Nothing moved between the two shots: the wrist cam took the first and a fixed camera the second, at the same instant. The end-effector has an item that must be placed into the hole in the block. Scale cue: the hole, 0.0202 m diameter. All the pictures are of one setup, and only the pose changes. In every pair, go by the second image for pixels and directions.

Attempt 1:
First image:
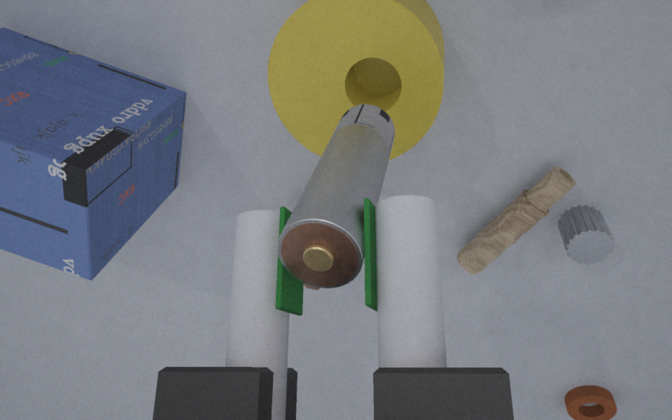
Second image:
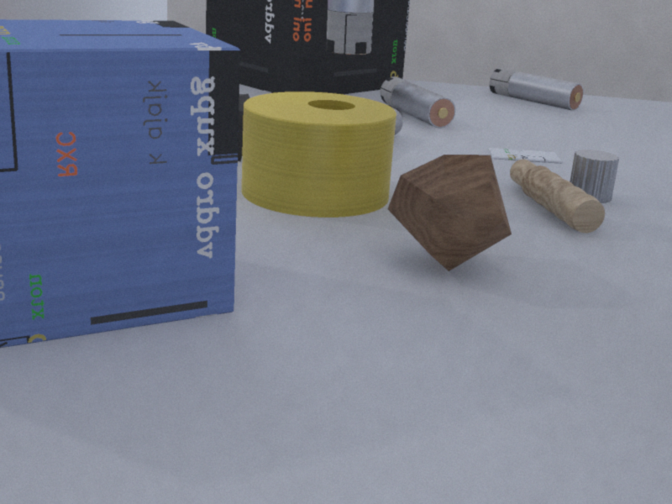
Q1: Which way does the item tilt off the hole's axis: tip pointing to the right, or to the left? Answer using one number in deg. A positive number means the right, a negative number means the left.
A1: +1
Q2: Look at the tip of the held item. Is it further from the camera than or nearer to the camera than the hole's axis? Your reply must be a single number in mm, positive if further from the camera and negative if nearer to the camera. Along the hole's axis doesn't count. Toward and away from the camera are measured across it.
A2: -4
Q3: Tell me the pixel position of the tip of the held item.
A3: (348, 51)
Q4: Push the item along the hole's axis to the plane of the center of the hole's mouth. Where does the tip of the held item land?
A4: (344, 107)
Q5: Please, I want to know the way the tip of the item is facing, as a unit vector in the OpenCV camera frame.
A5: [-0.04, 0.93, 0.36]

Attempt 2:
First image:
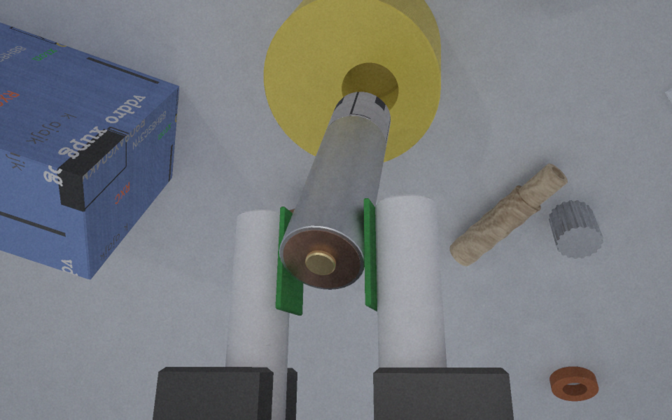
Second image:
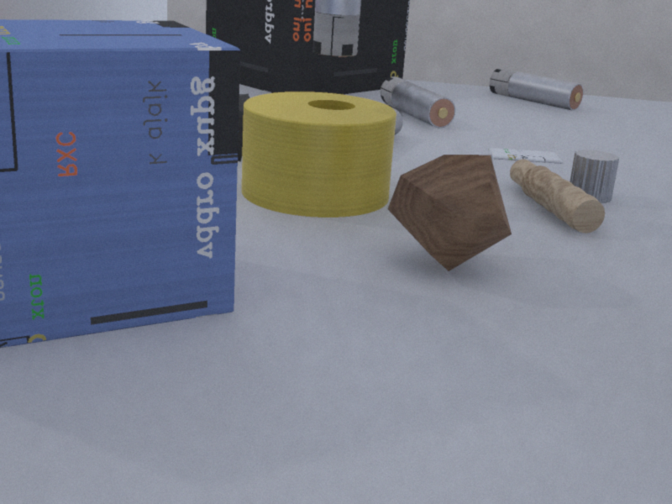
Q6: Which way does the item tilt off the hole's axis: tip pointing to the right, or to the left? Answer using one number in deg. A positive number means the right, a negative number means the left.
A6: 0
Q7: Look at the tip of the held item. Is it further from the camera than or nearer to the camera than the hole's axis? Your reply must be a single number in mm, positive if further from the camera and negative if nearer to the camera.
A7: 0
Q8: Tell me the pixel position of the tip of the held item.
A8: (334, 53)
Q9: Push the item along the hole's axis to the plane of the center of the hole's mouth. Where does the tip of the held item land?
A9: (331, 104)
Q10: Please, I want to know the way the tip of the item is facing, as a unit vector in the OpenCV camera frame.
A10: [-0.06, 0.93, 0.36]

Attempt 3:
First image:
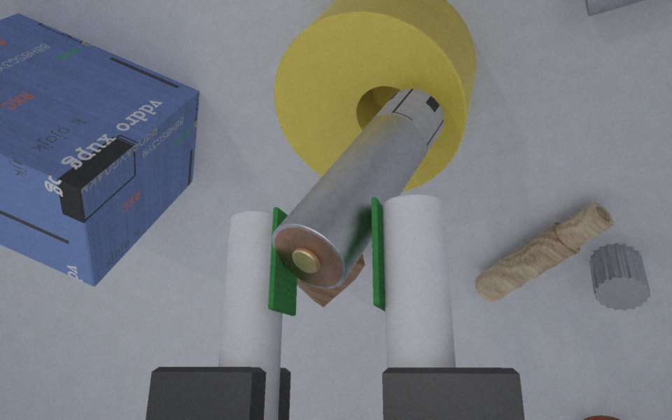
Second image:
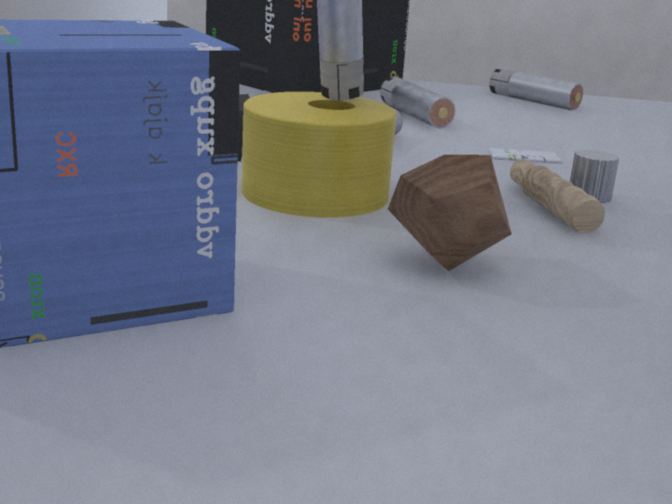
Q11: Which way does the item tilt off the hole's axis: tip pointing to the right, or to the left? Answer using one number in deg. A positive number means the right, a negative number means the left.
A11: +6
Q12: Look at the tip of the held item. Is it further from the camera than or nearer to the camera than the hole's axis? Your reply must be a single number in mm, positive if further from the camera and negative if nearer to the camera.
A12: +9
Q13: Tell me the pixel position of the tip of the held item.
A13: (342, 93)
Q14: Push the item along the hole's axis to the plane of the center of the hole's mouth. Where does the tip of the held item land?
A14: (342, 101)
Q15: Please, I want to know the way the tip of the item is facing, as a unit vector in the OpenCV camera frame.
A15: [0.04, 0.87, 0.50]

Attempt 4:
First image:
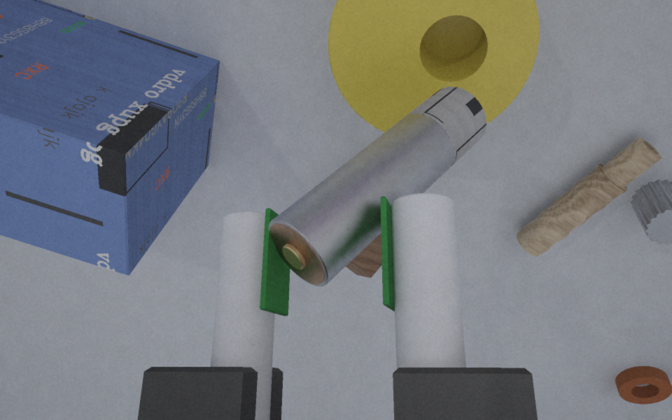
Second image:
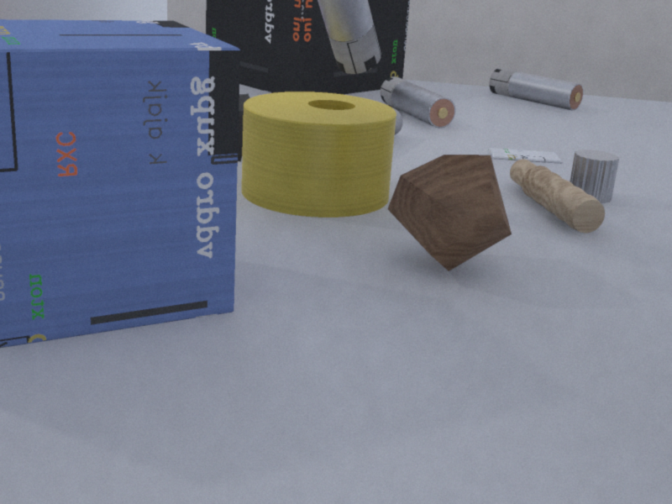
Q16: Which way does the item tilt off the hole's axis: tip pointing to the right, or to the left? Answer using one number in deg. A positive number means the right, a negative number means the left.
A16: +16
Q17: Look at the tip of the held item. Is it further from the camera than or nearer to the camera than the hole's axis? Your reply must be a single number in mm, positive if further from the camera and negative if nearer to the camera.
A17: -6
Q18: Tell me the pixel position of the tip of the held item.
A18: (359, 59)
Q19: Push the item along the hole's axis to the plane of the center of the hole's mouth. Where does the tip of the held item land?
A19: (355, 109)
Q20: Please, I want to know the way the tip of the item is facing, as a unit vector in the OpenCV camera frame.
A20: [0.24, 0.63, 0.74]

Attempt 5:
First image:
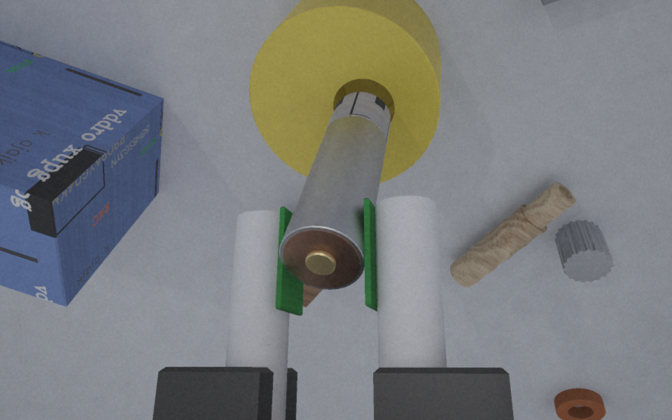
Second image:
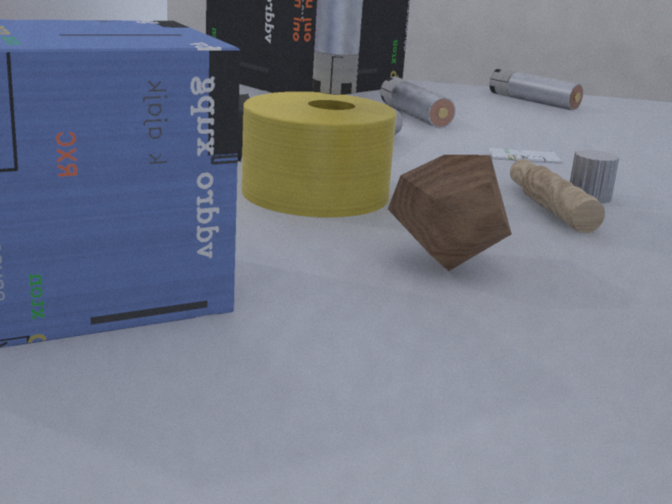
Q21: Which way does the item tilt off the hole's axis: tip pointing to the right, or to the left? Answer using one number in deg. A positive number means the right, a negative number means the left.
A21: 0
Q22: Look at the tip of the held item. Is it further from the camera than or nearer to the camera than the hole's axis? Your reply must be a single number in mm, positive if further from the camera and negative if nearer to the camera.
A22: 0
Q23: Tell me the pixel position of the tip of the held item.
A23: (334, 91)
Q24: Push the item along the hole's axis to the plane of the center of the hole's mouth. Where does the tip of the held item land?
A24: (333, 105)
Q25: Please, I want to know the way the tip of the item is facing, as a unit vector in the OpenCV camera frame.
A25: [-0.07, 0.93, 0.36]
